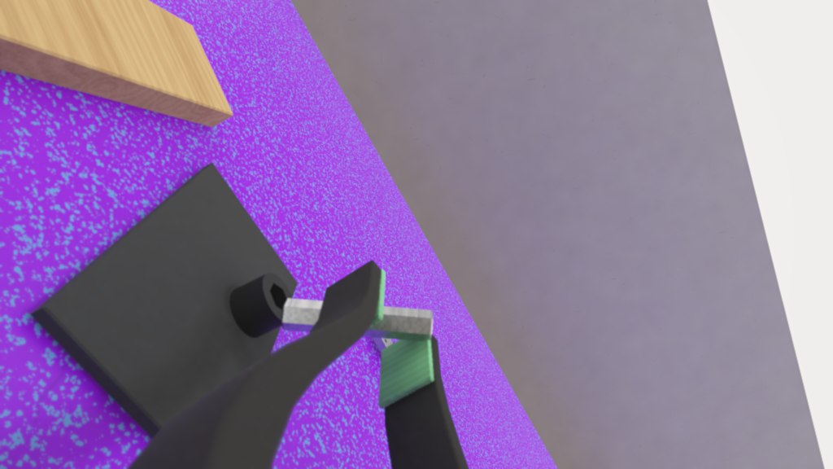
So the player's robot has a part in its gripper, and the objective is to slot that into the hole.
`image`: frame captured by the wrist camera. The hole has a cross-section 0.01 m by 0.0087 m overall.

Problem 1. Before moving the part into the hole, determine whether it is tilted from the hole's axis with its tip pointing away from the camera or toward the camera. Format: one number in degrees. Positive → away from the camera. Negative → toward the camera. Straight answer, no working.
-14

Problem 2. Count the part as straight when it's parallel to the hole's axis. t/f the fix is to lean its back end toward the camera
true

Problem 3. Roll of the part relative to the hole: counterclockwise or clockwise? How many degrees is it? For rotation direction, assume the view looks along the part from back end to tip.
Clockwise, 3 degrees

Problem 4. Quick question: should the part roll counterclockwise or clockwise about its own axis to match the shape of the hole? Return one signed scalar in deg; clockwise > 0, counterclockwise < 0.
-3

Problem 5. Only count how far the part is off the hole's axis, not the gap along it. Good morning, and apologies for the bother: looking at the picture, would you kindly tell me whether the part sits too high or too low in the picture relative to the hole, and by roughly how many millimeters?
Too low, by 5.1 mm

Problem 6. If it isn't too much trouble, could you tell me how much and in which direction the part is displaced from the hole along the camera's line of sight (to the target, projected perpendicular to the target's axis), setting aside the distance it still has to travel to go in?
11.2 mm toward the camera

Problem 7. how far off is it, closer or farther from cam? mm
closer, 11.2 mm

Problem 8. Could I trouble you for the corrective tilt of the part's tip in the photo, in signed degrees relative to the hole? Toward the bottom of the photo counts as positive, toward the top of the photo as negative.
+31°

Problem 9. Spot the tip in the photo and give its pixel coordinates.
(284, 313)

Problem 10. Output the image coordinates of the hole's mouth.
(279, 297)

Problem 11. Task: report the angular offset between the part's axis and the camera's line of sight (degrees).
79 degrees

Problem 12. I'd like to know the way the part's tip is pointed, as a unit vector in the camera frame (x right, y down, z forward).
[-0.99, -0.09, -0.05]

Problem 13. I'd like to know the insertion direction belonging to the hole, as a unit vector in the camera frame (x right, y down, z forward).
[-0.89, 0.42, 0.18]

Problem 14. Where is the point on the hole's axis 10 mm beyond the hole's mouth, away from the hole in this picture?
(306, 284)

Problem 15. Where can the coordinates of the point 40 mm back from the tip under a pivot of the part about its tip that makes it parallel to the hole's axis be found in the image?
(405, 256)

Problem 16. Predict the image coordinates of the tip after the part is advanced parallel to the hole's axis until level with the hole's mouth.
(270, 320)
